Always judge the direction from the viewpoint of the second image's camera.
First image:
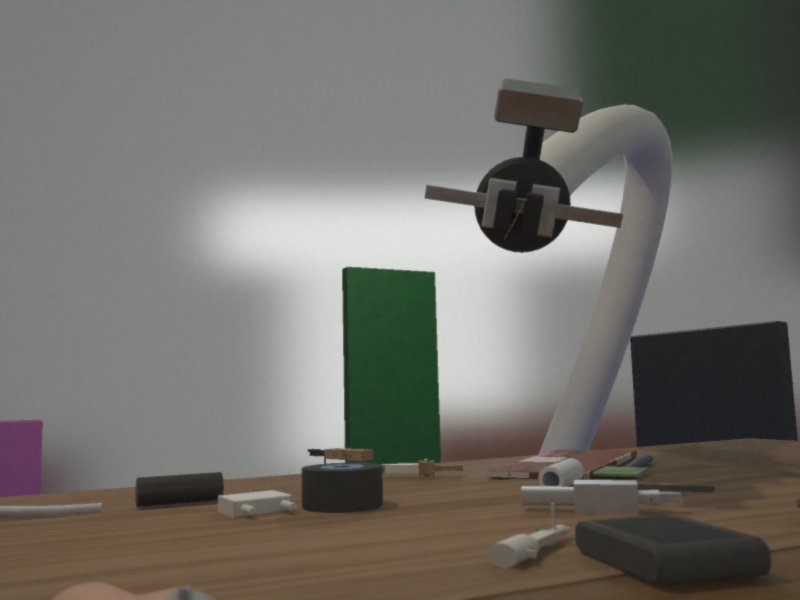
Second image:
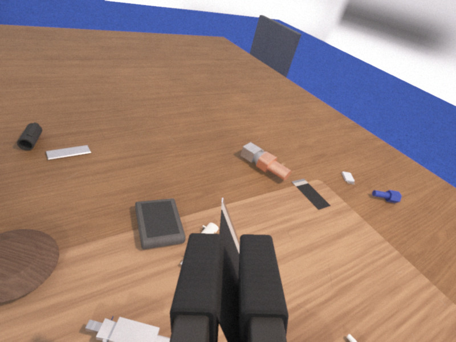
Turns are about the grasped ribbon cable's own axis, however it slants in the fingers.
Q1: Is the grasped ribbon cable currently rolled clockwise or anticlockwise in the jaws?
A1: anticlockwise

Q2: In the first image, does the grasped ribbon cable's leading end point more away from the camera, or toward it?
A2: toward

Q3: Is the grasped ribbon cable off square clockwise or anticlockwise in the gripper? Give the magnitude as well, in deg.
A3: anticlockwise, 19.1 degrees
